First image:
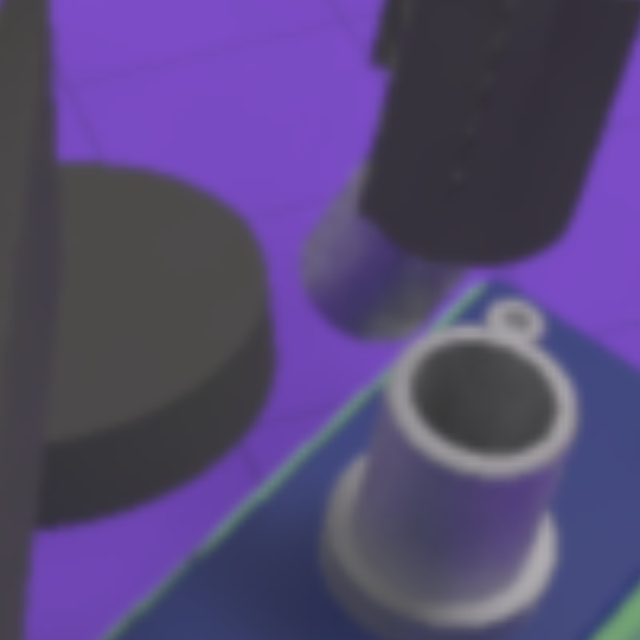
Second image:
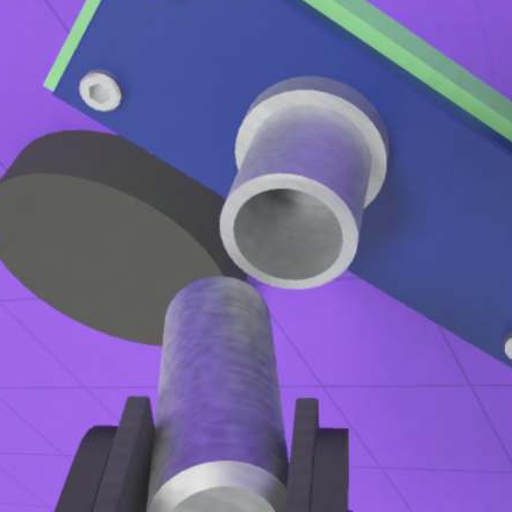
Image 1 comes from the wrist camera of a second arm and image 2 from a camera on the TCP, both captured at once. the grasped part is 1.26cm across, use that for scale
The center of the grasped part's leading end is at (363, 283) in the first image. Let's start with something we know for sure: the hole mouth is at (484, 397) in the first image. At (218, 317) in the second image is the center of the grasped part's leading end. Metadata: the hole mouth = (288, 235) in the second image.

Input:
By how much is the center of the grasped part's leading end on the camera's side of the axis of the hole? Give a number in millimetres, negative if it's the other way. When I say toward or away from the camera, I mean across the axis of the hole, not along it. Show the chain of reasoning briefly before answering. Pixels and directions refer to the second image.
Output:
The second image: tip at (218, 317), hole at (288, 235)
The first image: tip at (363, 283), hole at (484, 397)
Let g be the gap along the axis, d the offset away from the second image's camera, and s the offset to the right in the second image
s ≈ -4.7 mm
In the second image it looks 12.0 mm out along the axis: 0.58 g + 0.81 d + 0.03 s = 12.0
In the first image it looks -12.7 mm across the axis (right is positive): -0.99 d - 0.1 s = -12.7
Solving: g = 2.4 mm, d = 13.3 mm
Answer: -13.3
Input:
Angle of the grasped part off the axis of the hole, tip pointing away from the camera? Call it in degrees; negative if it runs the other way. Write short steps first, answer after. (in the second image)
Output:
If it were straight, the grasped part would be seen about 42° from end-on
It's seen about 28° from end-on
Its back end leans 42 - 28 = 14° toward the camera, so its tip points away from the camera
Answer: 14
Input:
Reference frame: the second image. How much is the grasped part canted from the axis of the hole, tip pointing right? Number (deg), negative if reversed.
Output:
-10
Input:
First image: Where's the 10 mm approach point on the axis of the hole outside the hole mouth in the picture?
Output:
(509, 318)
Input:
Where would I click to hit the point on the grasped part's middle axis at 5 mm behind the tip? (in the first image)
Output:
(383, 257)
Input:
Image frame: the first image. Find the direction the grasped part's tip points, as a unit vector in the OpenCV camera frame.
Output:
[-0.38, 0.49, 0.79]
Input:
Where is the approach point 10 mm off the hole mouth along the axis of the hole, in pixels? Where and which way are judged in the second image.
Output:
(272, 287)
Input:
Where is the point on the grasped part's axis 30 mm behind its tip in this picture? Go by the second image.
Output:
(220, 473)
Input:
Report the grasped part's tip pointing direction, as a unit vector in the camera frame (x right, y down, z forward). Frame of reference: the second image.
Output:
[-0.17, -0.39, 0.91]
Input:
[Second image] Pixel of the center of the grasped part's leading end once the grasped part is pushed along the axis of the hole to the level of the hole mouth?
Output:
(222, 305)
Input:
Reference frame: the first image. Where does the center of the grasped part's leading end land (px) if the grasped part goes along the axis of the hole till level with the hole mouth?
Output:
(358, 301)
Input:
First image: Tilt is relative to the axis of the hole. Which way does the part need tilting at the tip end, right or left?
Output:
Right
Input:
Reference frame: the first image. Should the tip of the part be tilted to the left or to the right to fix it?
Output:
The tip should be tilted to the right.
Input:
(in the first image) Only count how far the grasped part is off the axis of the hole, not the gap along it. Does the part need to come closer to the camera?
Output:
Yes.
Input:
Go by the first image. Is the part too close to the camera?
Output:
No.
